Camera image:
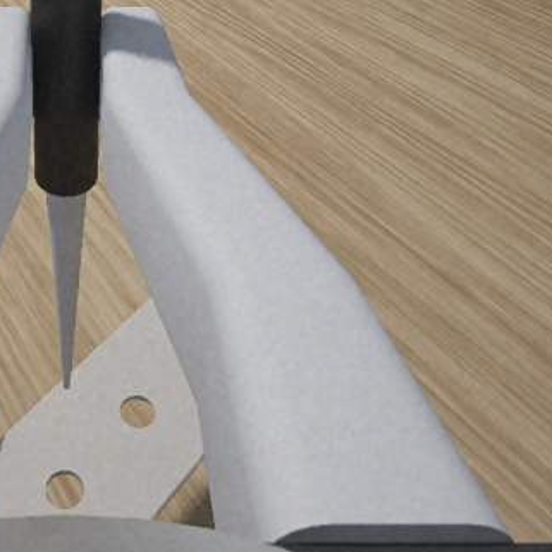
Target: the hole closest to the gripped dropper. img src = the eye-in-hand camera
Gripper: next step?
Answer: It's lined up and straight, so slide it straight in.
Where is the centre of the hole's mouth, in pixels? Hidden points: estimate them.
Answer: [64, 489]
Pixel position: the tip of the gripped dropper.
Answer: [66, 386]
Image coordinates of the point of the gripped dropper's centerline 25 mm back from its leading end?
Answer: [66, 299]
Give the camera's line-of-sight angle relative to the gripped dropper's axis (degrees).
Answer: 37
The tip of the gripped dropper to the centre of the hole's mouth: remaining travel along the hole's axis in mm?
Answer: 35.2 mm
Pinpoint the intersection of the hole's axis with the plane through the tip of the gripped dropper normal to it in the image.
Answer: [64, 387]
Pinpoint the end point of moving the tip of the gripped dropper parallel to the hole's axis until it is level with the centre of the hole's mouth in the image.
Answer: [66, 488]
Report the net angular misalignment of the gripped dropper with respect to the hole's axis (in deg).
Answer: 0
